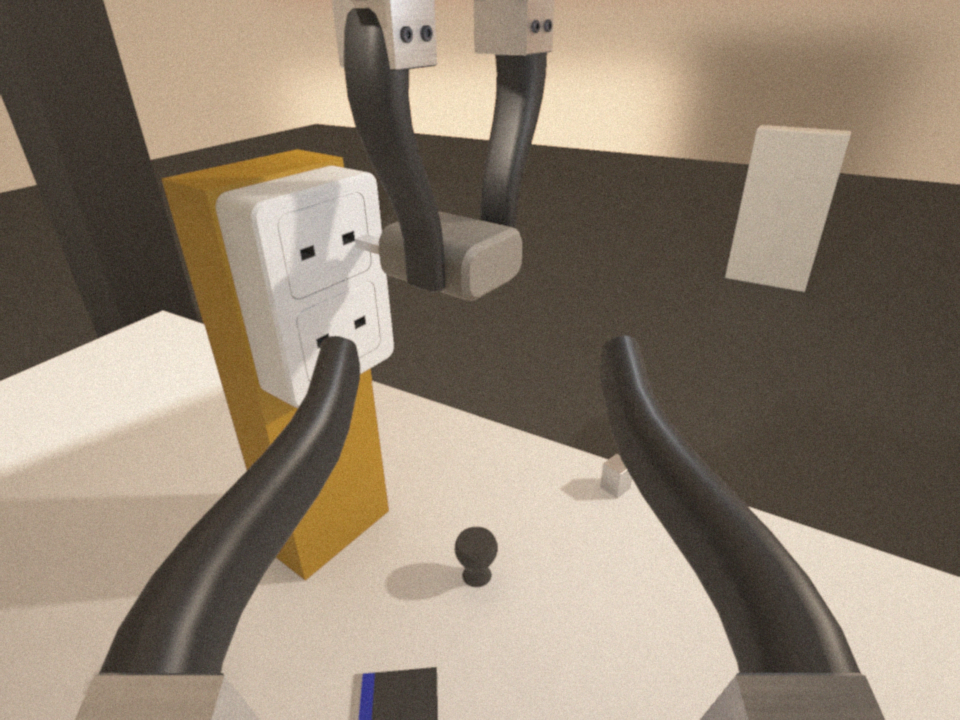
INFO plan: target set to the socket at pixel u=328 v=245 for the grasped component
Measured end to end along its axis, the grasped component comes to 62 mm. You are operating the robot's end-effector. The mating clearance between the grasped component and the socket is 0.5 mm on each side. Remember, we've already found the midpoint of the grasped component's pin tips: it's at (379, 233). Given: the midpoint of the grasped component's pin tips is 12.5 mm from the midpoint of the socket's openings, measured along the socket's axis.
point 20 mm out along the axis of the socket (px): (361, 255)
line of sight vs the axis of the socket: 41.2 deg
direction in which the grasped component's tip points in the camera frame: [-0.80, -0.30, 0.53]
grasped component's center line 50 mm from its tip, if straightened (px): (471, 258)
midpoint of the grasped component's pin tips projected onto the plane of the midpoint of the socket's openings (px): (359, 228)
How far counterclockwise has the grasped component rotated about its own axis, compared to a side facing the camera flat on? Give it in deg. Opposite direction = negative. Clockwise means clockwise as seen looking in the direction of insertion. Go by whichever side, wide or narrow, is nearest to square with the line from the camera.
26.3
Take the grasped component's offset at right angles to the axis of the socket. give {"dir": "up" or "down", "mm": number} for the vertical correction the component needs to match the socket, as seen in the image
{"dir": "down", "mm": 10.4}
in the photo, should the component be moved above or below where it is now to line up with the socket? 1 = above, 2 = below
2
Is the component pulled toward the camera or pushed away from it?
pushed
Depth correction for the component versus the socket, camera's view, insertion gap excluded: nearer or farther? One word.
nearer
